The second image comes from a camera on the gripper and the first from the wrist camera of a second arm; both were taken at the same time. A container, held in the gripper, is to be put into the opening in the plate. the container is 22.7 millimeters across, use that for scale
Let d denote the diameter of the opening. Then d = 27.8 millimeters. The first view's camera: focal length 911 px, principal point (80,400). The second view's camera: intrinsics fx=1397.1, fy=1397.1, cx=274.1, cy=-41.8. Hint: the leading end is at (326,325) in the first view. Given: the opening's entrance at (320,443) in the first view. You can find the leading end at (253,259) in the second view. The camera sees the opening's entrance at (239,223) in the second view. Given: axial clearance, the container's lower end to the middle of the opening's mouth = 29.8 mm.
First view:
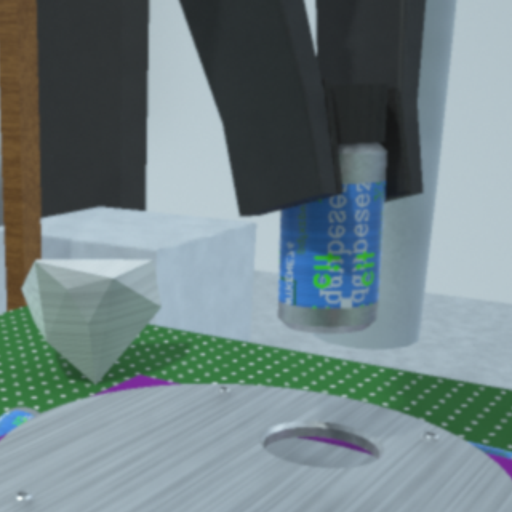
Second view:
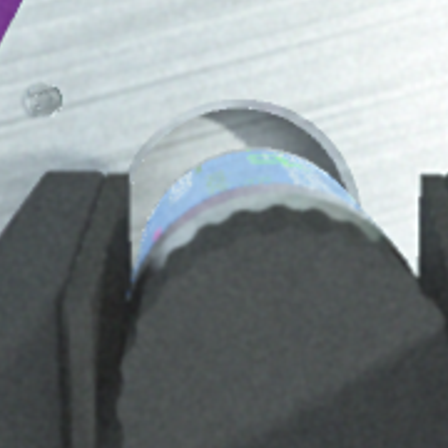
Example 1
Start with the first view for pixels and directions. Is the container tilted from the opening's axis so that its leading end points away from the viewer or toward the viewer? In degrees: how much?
3 degrees toward

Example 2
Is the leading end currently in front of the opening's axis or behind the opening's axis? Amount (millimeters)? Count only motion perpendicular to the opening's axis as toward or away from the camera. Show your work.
Leading end at (326,325), opening at (320,443)
Gap along the axis ≈ 29.8 mm
Pushed straight in, it lands at (316,441)
Its miss has a component of 1.3 px away from the viewer
Scale that way ≈ 1.5 px/mm
Offset = 1.3 / 1.5 = 0.9 mm
Final answer: 0.9 mm behind

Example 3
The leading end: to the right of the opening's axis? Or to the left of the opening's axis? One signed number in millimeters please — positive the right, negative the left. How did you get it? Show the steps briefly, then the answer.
Leading end at (326,325), opening at (320,443)
Gap along the axis ≈ 29.8 mm
Pushed straight in, it lands at (316,441)
Its miss has a component of 4.6 px to the left
Scale that way ≈ 4.18 px/mm
Offset = 4.6 / 4.18 = 1.1 mm
Final answer: -1.1

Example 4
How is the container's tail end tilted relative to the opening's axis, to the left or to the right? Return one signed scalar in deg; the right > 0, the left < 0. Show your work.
Leading end at (326,325)
50 mm back along its center line: (335,103)
If it were straight, that would be at (345,103)
The difference has a component of 10.3 px to the left
At about 4.71 px/mm, that's 10.3 / 4.71 = 2.2 mm
Its tail end leans asin(2.2 / 50) = 3° that way, so its leading end points to the right
Final answer: -3
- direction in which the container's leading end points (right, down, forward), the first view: [0.04, 0.96, 0.28]
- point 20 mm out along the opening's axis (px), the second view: (248,237)
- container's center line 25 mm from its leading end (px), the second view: (267,310)
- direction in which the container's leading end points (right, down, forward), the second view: [-0.06, 0.05, 1.00]
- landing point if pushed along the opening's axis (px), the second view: (238,235)
